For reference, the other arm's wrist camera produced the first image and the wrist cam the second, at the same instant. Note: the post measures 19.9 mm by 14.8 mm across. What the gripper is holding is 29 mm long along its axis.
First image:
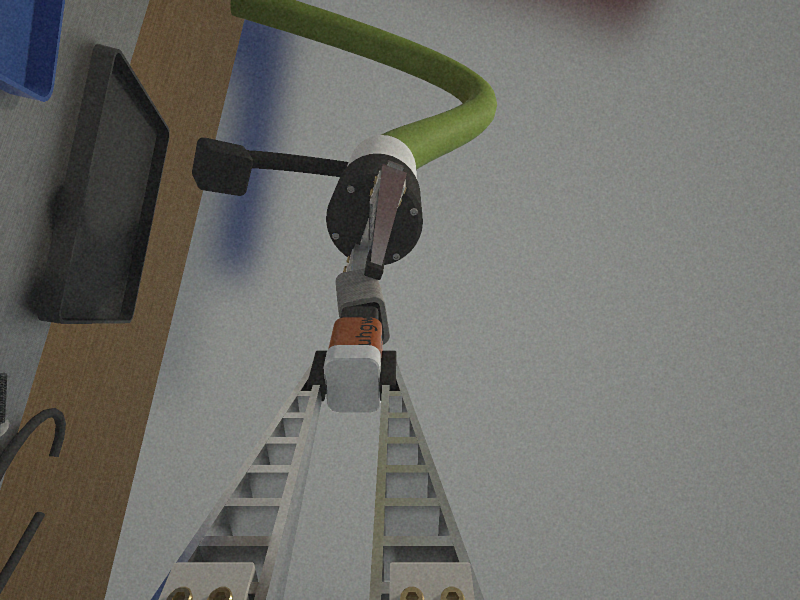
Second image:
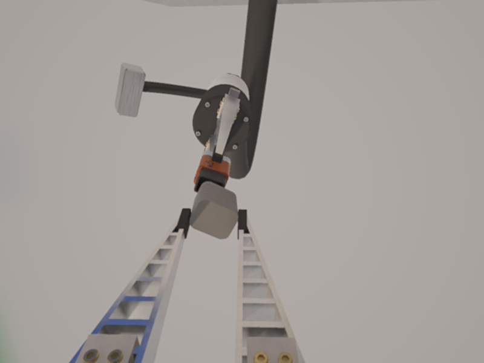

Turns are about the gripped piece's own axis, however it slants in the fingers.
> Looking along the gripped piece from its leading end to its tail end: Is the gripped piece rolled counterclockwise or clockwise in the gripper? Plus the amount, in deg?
counterclockwise, 26.7°
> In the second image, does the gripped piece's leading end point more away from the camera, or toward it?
away
